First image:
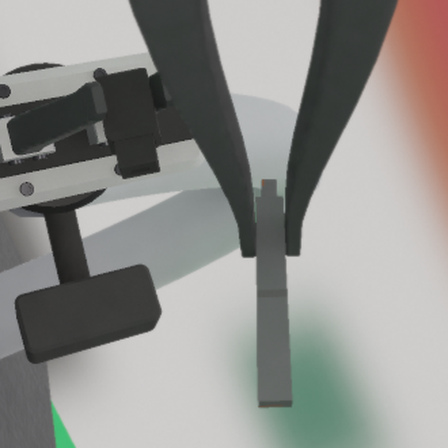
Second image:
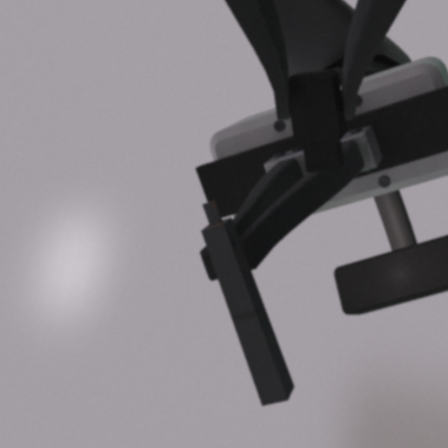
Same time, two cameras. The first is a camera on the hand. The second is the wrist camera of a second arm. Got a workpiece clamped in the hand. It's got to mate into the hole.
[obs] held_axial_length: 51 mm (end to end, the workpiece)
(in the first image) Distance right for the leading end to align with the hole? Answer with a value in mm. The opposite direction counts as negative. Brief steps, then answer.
Leading end at (268, 179), hole at (140, 170)
Gap along the axis ≈ 3.3 mm
Pushed straight in, it lands at (265, 167)
Its miss has a component of 123.2 px right
Scale that way ≈ 4.54 px/mm
Offset = 123.2 / 4.54 = 27.1 mm
=> -27.1
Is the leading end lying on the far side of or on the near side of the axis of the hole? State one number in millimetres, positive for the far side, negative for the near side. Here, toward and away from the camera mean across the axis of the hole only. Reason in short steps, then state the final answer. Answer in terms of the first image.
The first image: leading end at (268, 179), hole at (140, 170)
The second image: leading end at (208, 202), hole at (325, 169)
Let g be the gap along the axis, d the offset away from the first image's camera, and s the offset to the right in the first image
s ≈ 27.2 mm
In the first image it looks 7.0 mm out along the axis: 0.87 g + 0.5 d - 0.05 s = 7.0
In the second image it looks 3.9 mm out along the axis: 0.98 g + 0.21 d - 0.06 s = 3.9
Solving: g = 3.3 mm, d = 11.0 mm
=> 11.0
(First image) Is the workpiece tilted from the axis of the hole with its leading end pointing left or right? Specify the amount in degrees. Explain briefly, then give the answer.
Leading end at (268, 179)
50 mm back along its center line: (274, 401)
If it were straight, that would be at (324, 394)
The difference has a component of 50.2 px left
At about 4.99 px/mm, that's 50.2 / 4.99 = 10.1 mm
Its tail end leans asin(10.1 / 50) = 12° that way, so its leading end points right
=> 12° right
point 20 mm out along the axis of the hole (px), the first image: (155, 254)
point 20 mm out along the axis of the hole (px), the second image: (336, 247)
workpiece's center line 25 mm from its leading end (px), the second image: (243, 298)
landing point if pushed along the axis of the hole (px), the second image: (206, 189)
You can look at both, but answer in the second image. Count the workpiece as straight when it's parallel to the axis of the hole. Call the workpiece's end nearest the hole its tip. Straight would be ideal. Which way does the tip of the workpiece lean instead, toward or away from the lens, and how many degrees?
Away from the lens, 4°
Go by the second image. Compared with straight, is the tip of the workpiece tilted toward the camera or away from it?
The tip is tilted 4° away from the camera.
